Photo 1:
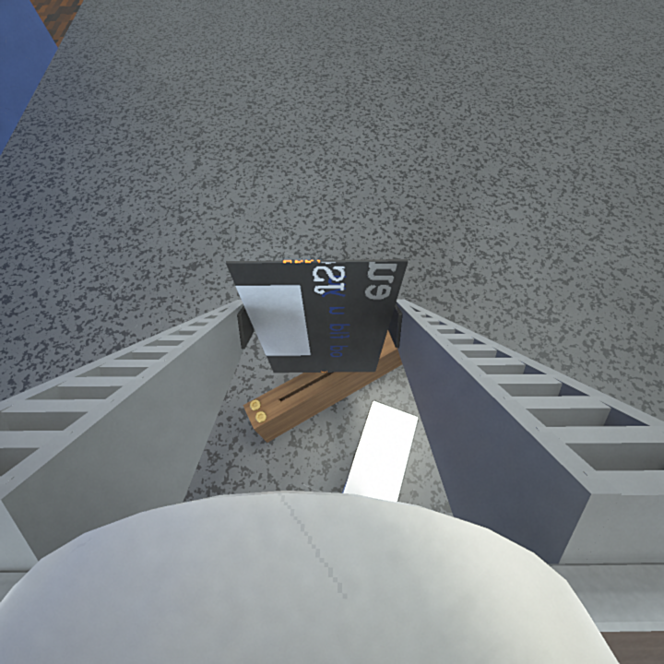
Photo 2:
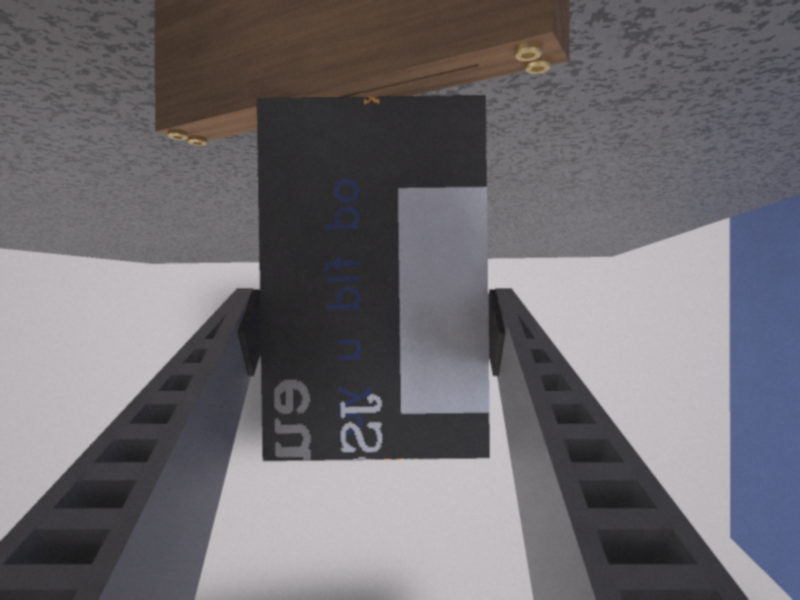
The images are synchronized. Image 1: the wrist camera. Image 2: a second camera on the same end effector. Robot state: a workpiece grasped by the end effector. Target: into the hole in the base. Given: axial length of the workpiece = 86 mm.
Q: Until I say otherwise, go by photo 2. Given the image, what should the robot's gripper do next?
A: Turn the workpiece 30° counterclockwise, as seen from its rear end. Move the workpiece 1 mm left and 1 mm towards the camera. Then slide it straight in.
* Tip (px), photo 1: [324, 371]
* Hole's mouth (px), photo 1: [326, 374]
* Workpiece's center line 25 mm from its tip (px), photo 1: [323, 351]
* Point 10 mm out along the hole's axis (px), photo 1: [325, 367]
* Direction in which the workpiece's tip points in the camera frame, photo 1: [0.01, 0.49, 0.87]
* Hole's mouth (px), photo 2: [367, 92]
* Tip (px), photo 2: [371, 96]
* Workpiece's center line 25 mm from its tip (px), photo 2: [372, 202]
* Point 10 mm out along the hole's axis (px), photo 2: [367, 135]
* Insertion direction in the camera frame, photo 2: [0.00, -1.00, 0.00]
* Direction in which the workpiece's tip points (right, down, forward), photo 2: [-0.01, -1.00, -0.01]
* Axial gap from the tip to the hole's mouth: 0 mm
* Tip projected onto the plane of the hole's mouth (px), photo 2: [371, 94]
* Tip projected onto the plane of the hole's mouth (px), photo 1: [324, 372]
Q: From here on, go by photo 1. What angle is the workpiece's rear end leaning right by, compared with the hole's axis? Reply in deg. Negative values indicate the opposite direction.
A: -1
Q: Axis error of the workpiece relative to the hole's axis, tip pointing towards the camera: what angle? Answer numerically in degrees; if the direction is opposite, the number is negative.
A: 1
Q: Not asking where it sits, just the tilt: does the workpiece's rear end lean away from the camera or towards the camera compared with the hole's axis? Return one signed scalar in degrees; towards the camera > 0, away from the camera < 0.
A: -1
